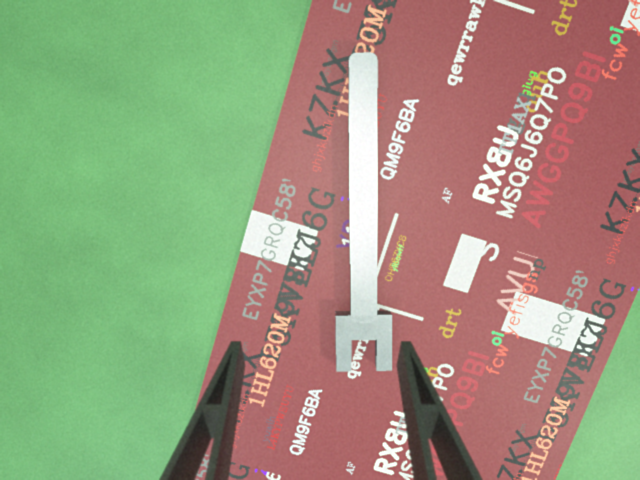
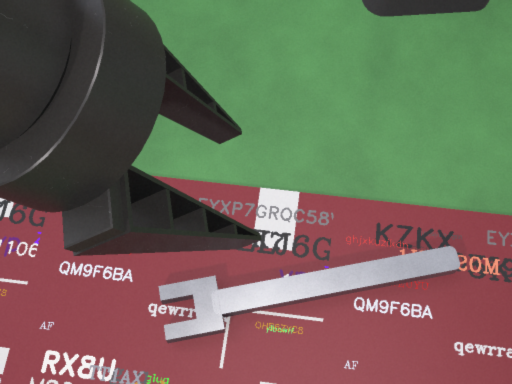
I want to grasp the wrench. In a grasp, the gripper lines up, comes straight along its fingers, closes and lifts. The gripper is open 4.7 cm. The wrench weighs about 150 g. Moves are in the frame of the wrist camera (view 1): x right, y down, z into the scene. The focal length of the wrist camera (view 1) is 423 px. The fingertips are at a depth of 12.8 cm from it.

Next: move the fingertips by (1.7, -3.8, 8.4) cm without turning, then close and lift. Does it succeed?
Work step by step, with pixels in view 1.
Open fingertips: (306, 233) and (400, 233)
Their height above the table: 0.8 cm
Way in: clear.
The fingers overlap it by 0.3 cm from their tips.
Width at the pads: 1.3 cm
Once gripped, the pads press on it head-on.
Weight: about 150 g
Center of mass: (362, 234)
The pads can hold that.
Answer: Yes.
